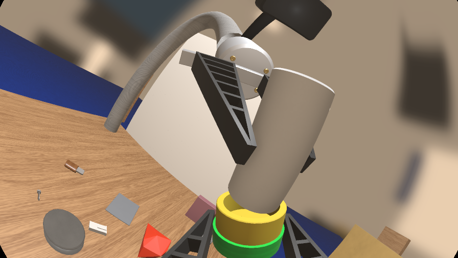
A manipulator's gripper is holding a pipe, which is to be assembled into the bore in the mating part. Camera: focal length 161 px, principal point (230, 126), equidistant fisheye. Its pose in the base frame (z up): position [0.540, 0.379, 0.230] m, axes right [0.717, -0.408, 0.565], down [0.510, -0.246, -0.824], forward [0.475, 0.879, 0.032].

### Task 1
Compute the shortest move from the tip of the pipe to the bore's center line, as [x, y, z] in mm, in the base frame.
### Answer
[-1.2, -0.4, -0.6]

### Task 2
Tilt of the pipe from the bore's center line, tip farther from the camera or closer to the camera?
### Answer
Farther

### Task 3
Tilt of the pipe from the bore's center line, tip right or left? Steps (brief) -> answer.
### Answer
Tip at (254, 193)
50 mm back along its center line: (296, 101)
If it were straight, that would be at (263, 95)
The difference has a component of 31.4 px right
At about 2.15 px/mm, that's 31.4 / 2.15 = 14.6 mm
Its tail end leans asin(14.6 / 50) = 17° that way, so its tip points left
=> Left

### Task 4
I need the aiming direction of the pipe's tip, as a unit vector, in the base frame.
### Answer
[0.37, 0.15, -0.92]

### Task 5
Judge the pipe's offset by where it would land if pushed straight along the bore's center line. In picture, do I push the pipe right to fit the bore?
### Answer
No

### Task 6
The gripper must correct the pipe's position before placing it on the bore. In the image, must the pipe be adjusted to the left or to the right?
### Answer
To the left
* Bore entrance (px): (251, 202)
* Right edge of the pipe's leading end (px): (279, 201)
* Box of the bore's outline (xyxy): [223, 190, 280, 218]
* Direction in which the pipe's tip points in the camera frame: [-0.31, 0.91, 0.28]
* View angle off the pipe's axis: 55°
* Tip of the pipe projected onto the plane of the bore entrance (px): (253, 201)
